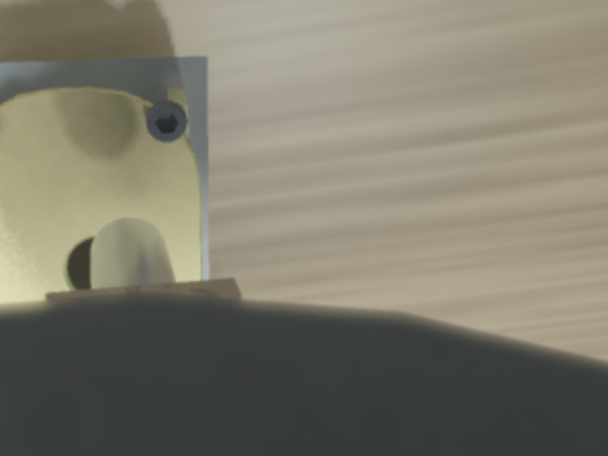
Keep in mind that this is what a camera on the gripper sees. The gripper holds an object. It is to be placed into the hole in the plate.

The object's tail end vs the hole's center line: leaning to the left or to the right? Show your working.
Tip at (128, 249)
10 mm back along its center line: (132, 276)
If it were straight, that would be at (126, 277)
The difference has a component of 5.4 px to the right
At about 7.22 px/mm, that's 5.4 / 7.22 = 0.7 mm
Its tail end leans asin(0.7 / 10) = 4° that way, so its tip points to the left
So: Right

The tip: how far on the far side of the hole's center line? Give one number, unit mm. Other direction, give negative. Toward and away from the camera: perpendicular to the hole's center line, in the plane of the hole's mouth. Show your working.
Tip at (128, 249), hole at (101, 270)
Gap along the axis ≈ 12.3 mm
Pushed straight in, it lands at (130, 221)
Its miss has a component of 51.9 px nearer to the camera
Scale that way ≈ 5.51 px/mm
Offset = 51.9 / 5.51 = 9.4 mm
So: -9.4
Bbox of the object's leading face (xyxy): [100, 223, 155, 275]
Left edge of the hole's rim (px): (66, 267)
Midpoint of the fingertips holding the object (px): (148, 339)
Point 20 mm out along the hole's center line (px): (93, 326)
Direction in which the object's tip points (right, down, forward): [-0.08, -0.33, 0.94]
